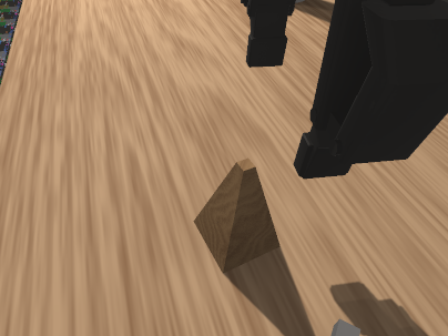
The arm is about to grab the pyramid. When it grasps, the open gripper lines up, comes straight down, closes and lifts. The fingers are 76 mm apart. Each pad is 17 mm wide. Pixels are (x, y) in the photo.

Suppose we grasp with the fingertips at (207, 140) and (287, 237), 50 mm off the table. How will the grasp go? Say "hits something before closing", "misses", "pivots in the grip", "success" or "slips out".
success
